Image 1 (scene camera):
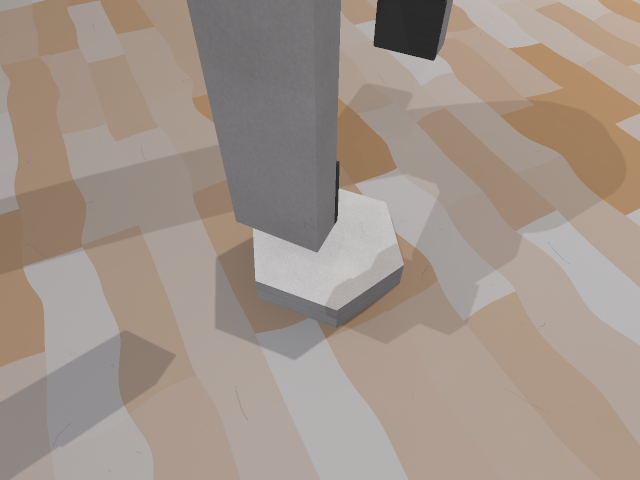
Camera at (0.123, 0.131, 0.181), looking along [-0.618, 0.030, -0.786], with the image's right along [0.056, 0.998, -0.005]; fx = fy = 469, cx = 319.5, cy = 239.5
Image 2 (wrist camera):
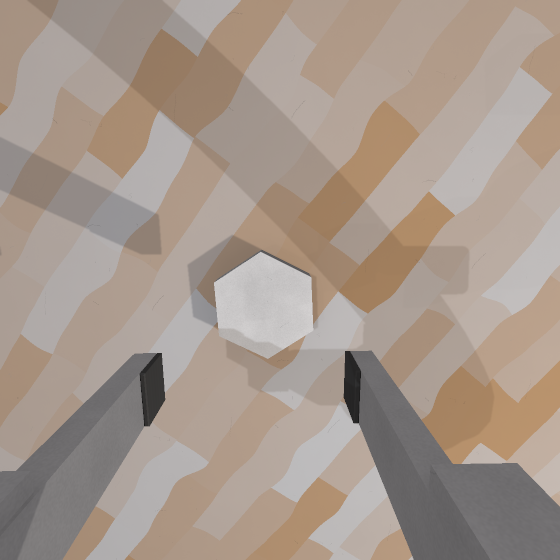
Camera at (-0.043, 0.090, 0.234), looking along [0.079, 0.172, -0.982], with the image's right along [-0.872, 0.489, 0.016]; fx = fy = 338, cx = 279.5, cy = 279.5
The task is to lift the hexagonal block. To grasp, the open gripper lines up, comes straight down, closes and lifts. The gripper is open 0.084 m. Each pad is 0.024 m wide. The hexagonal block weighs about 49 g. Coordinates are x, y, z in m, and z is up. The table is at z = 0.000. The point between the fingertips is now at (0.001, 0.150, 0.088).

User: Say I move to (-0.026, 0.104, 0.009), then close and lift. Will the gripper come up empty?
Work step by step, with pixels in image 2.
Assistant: Open fingertips: (199, 246) and (325, 245)
Their height above the table: 0.009 m
Way in: clear.
The fingers overlap it by 0.006 m from their tips.
They meet a corner or a slope.
That's too steep for friction to hold.
Answer: Yes.
